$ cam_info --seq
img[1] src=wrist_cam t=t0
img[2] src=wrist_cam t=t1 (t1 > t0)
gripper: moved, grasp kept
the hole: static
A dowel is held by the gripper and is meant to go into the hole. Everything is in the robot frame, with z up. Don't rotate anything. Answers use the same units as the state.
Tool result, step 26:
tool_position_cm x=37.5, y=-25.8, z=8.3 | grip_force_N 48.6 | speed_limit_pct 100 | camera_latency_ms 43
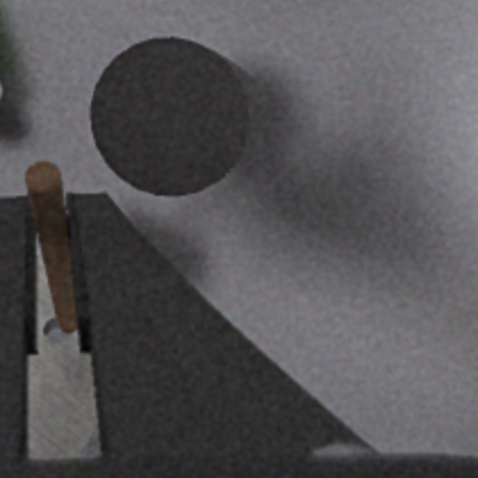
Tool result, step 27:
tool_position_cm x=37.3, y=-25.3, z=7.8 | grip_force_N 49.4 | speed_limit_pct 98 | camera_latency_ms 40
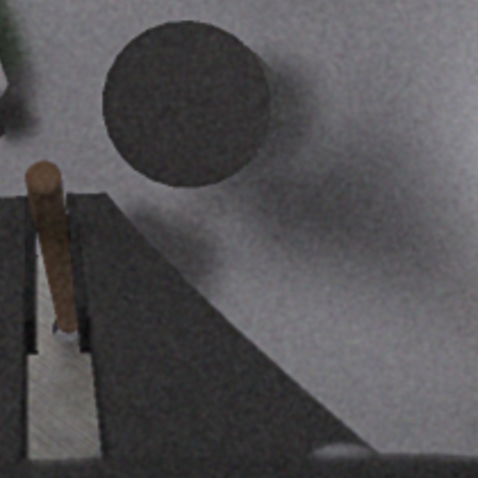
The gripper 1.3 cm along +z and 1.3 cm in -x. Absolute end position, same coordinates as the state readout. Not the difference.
x=36.0, y=-25.3, z=9.1
